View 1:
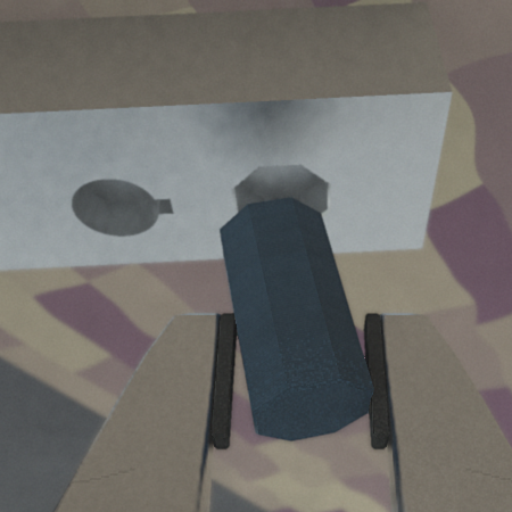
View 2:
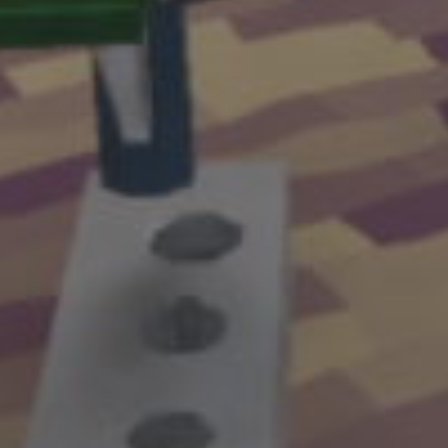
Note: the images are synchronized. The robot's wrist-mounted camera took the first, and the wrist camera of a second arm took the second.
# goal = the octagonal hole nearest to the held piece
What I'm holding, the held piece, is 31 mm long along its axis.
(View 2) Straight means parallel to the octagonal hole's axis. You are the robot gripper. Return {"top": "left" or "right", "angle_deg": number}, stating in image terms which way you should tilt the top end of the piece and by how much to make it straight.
{"top": "left", "angle_deg": 1.8}

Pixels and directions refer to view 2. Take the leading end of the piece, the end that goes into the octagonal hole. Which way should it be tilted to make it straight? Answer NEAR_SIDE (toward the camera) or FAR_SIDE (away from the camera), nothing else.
FAR_SIDE

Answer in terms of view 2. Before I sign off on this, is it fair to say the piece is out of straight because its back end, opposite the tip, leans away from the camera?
Yes

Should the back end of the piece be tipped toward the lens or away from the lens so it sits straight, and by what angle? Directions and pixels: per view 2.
Toward the lens, 8.8°

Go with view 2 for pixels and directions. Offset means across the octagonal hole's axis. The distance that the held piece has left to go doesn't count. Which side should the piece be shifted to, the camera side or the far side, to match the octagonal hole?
The far side, 1.0 mm.

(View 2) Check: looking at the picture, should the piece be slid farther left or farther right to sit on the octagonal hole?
Farther right

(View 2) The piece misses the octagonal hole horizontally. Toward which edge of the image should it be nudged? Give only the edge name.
right
